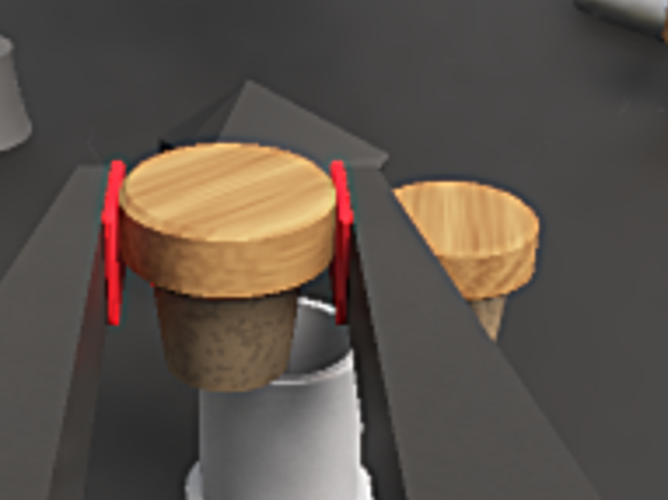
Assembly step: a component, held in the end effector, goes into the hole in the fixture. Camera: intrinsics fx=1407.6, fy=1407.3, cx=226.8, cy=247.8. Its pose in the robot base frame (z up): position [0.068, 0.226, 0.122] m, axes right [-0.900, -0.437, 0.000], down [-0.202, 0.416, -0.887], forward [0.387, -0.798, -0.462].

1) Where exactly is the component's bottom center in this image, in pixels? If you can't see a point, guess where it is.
(227, 358)
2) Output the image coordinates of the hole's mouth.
(282, 337)
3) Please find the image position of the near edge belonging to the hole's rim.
(283, 376)
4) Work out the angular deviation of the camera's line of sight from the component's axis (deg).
58°
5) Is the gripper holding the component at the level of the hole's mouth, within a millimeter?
yes
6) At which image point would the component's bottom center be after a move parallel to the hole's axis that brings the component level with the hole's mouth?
(227, 359)
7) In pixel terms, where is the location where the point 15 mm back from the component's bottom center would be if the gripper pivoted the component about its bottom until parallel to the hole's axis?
(227, 253)
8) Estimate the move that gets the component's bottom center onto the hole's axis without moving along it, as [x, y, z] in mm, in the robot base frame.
[-4.0, -8.1, 0.0]
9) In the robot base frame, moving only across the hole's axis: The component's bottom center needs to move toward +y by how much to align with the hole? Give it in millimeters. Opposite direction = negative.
-8
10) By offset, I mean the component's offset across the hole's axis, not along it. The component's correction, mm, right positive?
7 mm
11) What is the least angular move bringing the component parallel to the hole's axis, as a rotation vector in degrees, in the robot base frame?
[0, 0, 0]
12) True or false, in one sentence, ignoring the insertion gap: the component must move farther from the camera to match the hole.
True, it must move farther from the camera.
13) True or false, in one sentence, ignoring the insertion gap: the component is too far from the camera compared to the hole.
False, it is not too far from the camera.
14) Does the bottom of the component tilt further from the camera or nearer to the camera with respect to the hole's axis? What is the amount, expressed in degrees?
0°
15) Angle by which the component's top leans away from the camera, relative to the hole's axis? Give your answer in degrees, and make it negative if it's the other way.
0
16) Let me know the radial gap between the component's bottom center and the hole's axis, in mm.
9 mm
